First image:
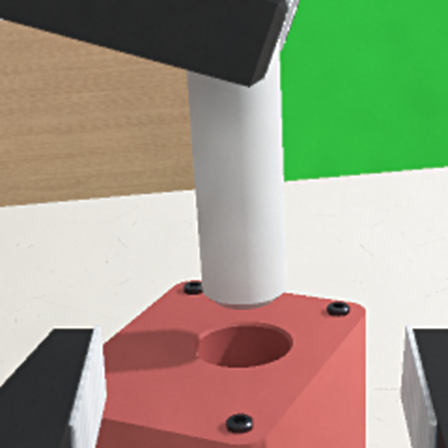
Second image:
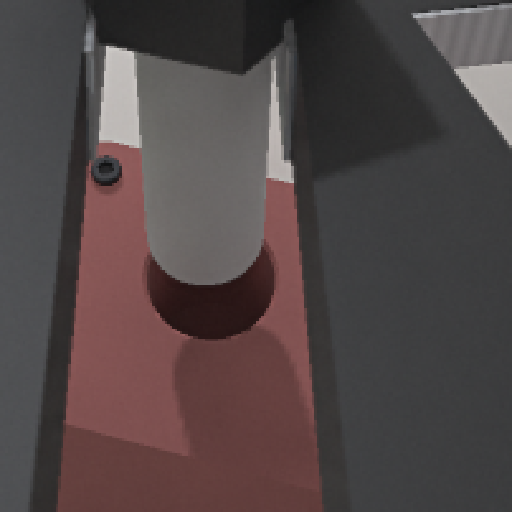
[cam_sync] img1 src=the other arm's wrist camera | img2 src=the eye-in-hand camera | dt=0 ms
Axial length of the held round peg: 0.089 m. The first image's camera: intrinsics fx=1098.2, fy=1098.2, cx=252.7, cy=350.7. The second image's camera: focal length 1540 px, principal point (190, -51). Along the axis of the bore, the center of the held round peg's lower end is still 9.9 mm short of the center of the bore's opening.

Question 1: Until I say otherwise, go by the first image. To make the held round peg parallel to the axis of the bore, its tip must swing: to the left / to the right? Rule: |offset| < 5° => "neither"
neither
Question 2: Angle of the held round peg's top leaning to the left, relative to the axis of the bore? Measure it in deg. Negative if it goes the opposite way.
0
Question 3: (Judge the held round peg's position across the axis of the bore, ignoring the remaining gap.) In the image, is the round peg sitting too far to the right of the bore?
Yes
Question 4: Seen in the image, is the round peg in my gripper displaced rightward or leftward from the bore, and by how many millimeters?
Rightward, 1 mm
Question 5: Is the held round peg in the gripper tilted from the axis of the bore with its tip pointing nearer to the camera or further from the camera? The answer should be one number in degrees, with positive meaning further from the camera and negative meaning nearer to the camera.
0
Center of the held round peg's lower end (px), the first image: (245, 296)
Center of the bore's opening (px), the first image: (242, 343)
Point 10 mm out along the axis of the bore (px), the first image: (240, 297)
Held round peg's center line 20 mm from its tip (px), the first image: (239, 197)
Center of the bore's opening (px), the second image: (210, 277)
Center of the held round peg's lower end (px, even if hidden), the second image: (205, 239)
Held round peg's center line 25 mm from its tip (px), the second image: (204, 143)
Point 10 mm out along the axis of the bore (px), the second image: (211, 243)
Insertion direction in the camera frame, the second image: [0.01, 0.63, 0.78]
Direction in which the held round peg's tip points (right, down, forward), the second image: [0.01, 0.63, 0.78]
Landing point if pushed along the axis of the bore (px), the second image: (205, 272)
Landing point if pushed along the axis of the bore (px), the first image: (247, 342)
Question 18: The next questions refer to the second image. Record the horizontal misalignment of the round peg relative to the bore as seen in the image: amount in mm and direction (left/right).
1 mm left
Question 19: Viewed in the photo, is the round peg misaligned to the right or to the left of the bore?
Left
